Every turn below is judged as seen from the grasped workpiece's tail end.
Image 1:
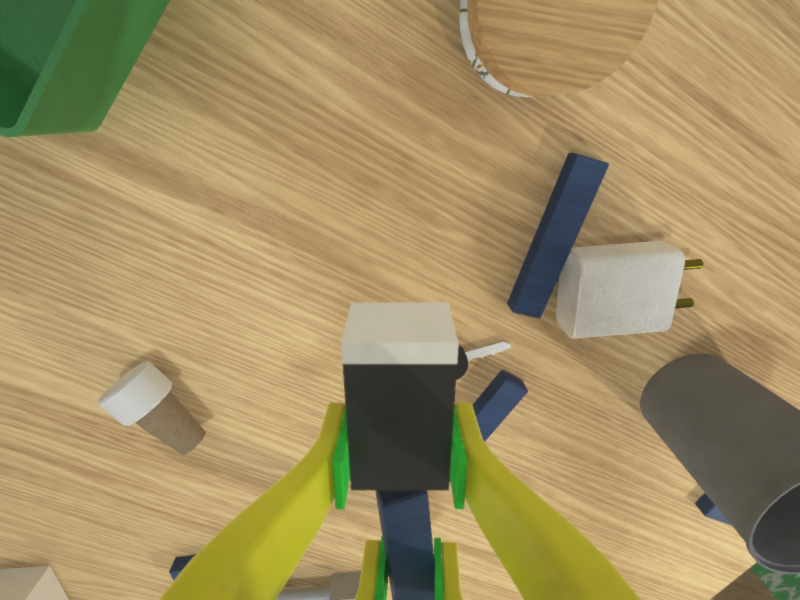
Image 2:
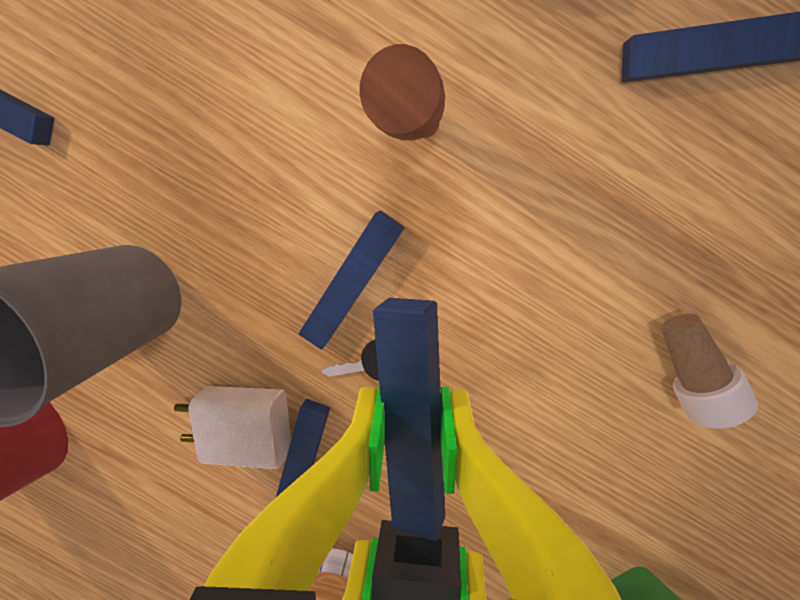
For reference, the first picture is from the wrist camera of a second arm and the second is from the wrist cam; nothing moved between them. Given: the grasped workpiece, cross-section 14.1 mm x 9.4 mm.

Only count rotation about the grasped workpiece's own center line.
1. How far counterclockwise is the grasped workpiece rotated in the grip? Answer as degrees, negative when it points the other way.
-20
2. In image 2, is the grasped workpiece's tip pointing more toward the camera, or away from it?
Away
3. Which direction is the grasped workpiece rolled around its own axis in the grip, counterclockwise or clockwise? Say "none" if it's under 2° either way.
Clockwise
